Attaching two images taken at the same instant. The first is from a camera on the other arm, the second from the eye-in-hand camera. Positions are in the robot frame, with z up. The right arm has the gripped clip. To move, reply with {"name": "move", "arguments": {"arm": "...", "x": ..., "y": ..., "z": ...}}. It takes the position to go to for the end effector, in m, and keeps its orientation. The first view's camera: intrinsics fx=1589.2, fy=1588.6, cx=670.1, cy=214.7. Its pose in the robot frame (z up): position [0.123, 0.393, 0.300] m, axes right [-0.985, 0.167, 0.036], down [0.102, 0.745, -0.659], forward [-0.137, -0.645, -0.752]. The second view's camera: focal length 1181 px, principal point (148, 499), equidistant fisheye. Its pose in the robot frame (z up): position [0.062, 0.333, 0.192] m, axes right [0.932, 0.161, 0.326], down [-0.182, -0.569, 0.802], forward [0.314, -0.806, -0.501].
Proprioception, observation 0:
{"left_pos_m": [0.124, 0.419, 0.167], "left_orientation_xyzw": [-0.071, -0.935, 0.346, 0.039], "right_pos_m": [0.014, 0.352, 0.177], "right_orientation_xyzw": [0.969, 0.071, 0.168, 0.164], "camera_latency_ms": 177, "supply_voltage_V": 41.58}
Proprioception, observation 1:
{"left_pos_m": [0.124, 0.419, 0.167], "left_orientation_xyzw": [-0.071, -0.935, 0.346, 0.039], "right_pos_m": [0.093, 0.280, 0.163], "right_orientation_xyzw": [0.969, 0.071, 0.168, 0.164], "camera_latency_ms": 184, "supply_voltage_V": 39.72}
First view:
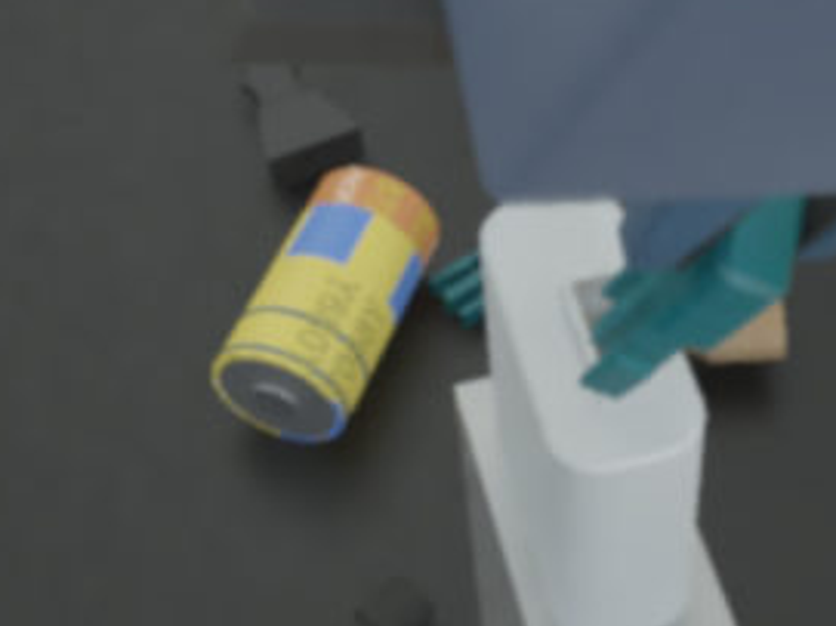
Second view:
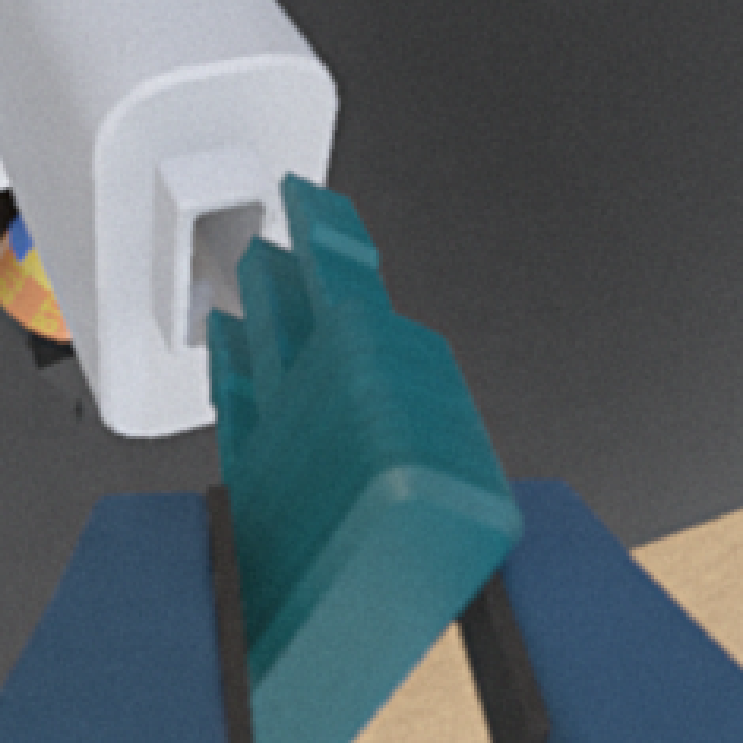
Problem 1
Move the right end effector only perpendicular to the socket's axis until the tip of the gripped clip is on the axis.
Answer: {"name": "move", "arguments": {"arm": "right", "x": 0.092, "y": 0.273, "z": 0.163}}
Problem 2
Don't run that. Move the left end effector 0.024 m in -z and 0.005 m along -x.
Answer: {"name": "move", "arguments": {"arm": "left", "x": 0.119, "y": 0.419, "z": 0.143}}
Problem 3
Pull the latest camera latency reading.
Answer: 184 ms
